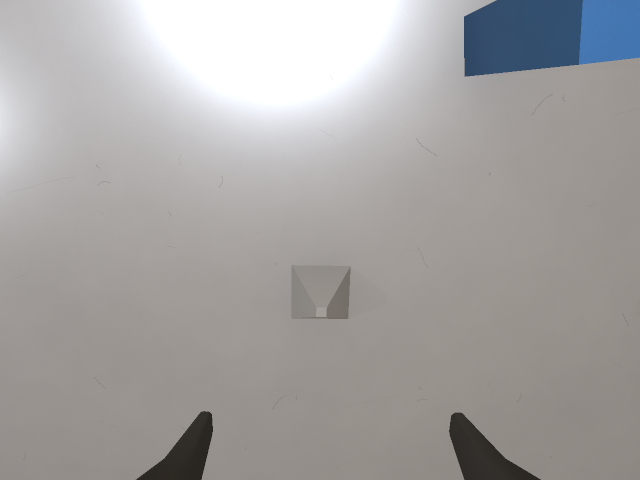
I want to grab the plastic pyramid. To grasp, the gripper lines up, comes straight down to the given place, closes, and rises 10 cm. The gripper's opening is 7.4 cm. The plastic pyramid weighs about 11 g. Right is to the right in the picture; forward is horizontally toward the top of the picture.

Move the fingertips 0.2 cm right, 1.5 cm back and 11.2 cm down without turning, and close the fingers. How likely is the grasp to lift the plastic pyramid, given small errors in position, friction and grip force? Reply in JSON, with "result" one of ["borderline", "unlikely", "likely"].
{"result": "borderline"}
